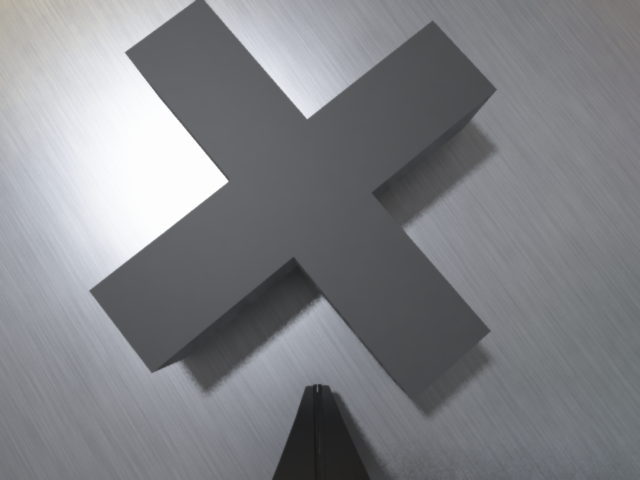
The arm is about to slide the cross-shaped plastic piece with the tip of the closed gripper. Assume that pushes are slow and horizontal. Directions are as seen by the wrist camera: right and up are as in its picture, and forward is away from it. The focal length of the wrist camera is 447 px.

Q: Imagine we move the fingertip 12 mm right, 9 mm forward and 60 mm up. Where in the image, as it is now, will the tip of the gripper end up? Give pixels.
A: (352, 203)

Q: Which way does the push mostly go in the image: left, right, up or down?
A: up

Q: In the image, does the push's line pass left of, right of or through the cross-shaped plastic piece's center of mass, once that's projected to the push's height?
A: Right of it

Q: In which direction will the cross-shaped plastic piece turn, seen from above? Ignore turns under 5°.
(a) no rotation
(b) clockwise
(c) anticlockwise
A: c
